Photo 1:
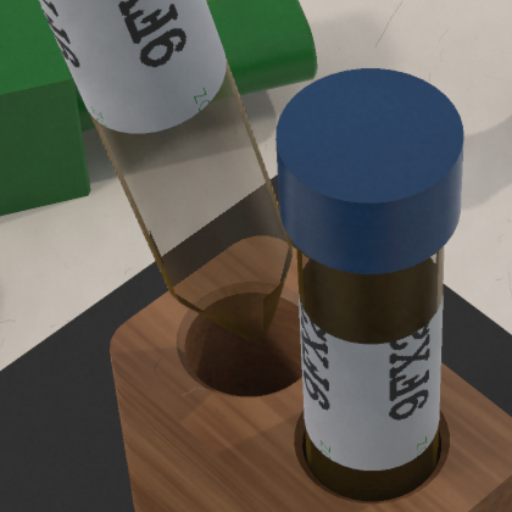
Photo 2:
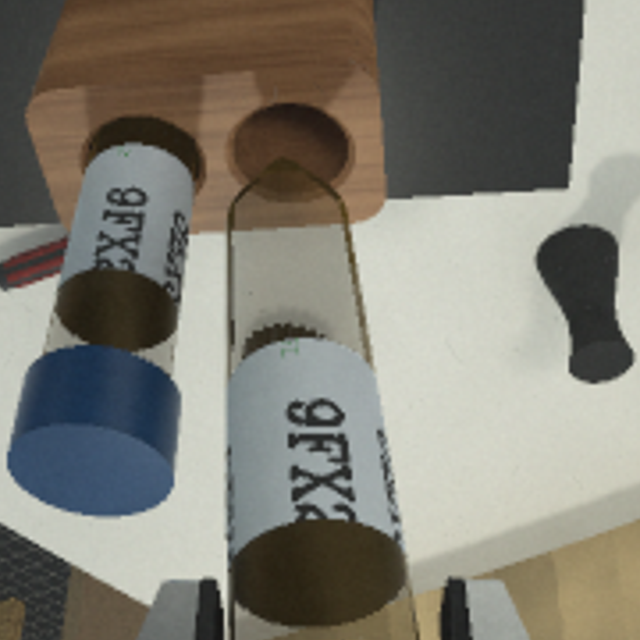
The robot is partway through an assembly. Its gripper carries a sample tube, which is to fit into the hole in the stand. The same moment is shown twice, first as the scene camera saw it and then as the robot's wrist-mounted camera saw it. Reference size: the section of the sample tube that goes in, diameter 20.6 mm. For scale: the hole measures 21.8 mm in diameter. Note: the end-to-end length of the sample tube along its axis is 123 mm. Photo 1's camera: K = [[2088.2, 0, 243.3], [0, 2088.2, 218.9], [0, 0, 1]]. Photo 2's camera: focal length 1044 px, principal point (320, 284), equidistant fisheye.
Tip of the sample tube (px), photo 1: (255, 327)
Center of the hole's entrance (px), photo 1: (250, 338)
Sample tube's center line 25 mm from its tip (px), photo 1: (217, 233)
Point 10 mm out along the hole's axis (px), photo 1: (247, 299)
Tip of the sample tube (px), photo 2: (282, 169)
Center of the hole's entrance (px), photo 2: (290, 154)
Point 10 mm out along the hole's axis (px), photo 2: (289, 190)
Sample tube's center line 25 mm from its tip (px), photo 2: (289, 246)
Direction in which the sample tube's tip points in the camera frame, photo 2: [-0.07, -0.59, 0.80]
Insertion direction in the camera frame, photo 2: [0.00, -0.73, 0.69]
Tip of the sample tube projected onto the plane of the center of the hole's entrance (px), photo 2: (283, 155)
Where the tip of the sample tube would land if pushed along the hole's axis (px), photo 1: (256, 343)
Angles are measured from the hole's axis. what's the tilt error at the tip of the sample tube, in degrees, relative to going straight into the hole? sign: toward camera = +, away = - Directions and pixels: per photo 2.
-10°
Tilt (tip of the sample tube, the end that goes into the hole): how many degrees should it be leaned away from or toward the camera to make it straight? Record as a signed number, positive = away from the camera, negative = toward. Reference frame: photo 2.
-10°
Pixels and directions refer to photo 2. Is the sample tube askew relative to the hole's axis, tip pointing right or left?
Left
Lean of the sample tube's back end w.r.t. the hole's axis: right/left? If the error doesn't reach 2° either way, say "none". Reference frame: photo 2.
Right
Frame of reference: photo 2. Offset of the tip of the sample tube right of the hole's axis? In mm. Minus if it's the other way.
-1.3
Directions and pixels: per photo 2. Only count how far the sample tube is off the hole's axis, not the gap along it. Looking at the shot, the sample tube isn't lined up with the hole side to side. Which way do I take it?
Right
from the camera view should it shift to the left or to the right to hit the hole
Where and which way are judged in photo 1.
to the left
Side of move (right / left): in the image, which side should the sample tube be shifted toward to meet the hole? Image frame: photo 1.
Left
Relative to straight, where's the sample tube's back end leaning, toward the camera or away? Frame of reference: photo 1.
It's leaning toward the camera.
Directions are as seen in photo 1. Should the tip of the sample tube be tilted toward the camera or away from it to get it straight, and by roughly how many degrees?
Toward the camera, 2°
